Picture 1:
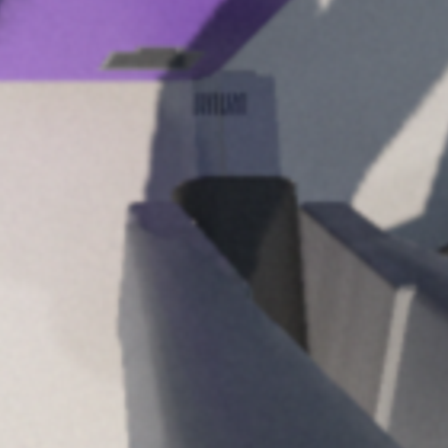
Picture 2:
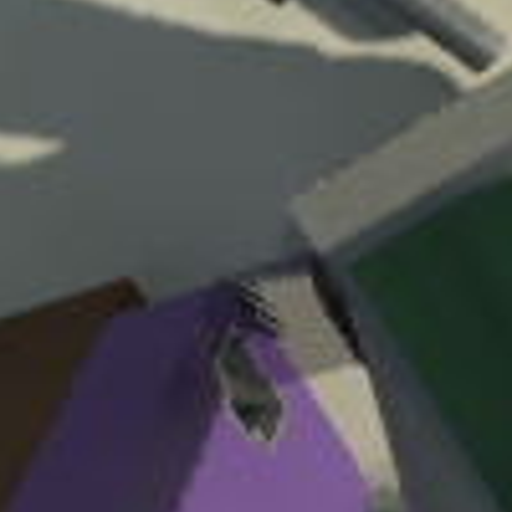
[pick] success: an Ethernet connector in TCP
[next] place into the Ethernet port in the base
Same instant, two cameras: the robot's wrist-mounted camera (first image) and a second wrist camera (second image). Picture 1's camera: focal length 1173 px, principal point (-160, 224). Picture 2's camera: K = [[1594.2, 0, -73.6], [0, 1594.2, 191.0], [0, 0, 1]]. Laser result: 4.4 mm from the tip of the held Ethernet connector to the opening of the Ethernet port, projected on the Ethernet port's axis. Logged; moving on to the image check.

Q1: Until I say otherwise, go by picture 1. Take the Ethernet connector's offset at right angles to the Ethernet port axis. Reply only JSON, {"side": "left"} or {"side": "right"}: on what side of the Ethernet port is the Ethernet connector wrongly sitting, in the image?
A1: {"side": "right"}
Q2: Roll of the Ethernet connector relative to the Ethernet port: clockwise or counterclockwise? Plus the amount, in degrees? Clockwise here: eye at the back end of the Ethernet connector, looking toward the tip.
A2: clockwise, 0.1°
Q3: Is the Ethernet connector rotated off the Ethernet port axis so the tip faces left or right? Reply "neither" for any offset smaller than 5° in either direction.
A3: neither
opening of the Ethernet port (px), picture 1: (150, 60)
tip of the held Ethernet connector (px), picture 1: (225, 82)
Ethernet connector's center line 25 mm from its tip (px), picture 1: (236, 254)
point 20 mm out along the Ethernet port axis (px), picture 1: (157, 193)
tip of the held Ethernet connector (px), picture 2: (233, 335)
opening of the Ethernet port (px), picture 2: (251, 388)
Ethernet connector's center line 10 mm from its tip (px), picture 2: (309, 313)
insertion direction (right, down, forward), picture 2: [-0.72, 0.30, 0.63]
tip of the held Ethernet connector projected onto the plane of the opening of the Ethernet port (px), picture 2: (201, 344)
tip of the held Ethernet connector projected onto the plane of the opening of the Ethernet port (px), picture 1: (223, 53)
